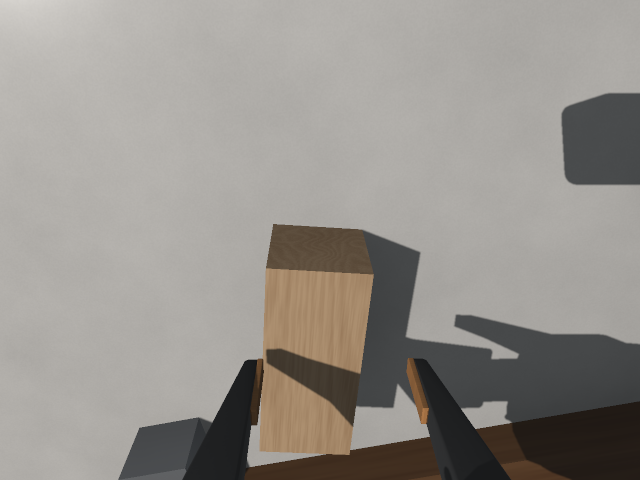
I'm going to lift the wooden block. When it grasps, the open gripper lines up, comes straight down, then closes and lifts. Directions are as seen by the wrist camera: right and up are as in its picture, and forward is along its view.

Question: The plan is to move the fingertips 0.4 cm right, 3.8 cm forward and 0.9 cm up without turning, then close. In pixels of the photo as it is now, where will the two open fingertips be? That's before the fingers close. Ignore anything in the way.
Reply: [283, 323] and [401, 322]

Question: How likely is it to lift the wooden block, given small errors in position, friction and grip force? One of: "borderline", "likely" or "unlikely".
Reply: unlikely
